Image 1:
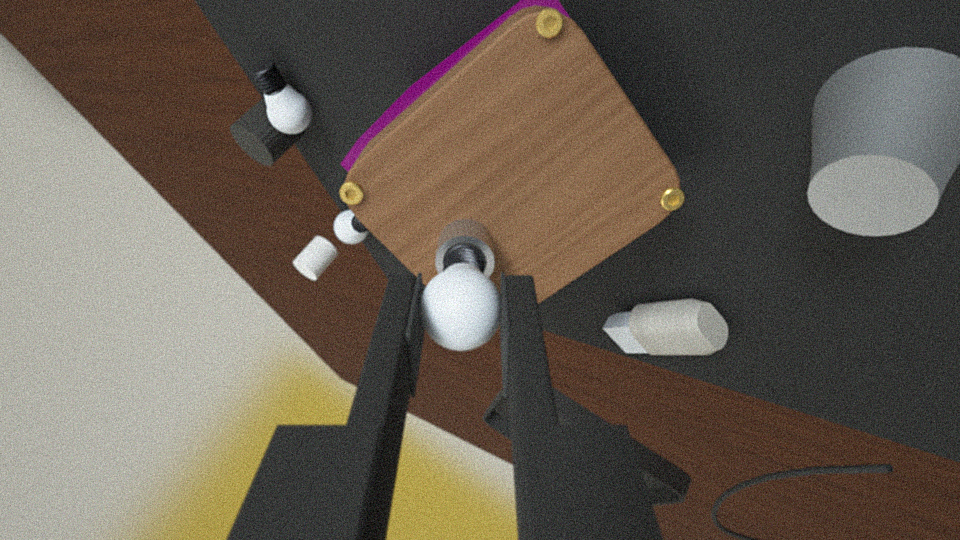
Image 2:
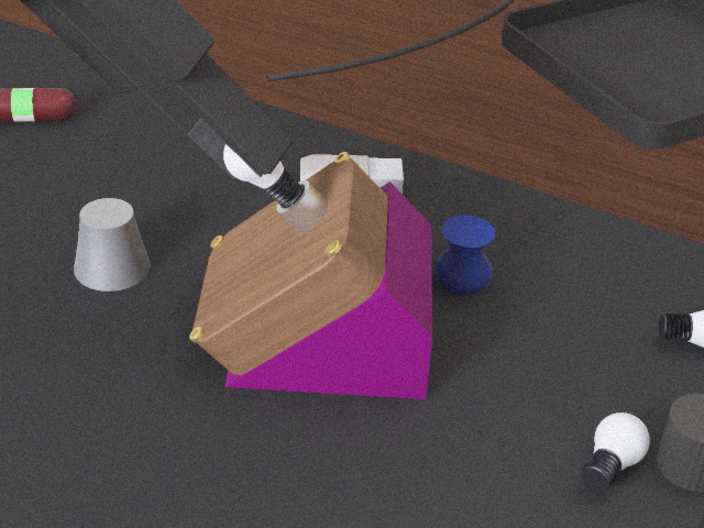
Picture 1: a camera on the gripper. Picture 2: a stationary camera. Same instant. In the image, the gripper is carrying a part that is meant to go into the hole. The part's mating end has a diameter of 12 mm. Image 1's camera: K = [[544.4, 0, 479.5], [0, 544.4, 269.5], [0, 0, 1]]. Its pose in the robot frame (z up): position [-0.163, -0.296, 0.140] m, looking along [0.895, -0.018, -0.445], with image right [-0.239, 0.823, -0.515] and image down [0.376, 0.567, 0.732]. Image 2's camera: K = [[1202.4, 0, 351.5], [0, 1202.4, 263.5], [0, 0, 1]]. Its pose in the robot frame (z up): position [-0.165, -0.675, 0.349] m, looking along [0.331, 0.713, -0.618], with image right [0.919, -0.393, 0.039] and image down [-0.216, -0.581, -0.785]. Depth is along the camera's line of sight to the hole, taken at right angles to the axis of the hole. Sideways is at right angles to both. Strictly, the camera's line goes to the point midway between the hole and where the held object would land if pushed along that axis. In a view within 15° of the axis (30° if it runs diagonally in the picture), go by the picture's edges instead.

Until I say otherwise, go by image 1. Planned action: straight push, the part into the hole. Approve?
Yes. It's lined up and straight, so push it straight in.
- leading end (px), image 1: x=463, y=261
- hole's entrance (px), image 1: x=464, y=262
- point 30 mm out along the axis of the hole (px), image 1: x=461, y=320
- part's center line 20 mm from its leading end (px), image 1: x=462, y=297
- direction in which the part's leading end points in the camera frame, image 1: [0.00, -0.48, 0.88]
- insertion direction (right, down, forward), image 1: [0.00, -0.49, 0.87]
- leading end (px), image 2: x=292, y=196
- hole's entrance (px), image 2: x=292, y=196
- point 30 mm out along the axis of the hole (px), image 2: x=242, y=146
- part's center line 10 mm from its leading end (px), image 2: x=275, y=180
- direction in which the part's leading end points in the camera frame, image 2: [0.64, 0.62, 0.45]
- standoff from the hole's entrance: 0.2 mm
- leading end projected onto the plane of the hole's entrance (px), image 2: x=292, y=196
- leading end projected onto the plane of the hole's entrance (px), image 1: x=464, y=261
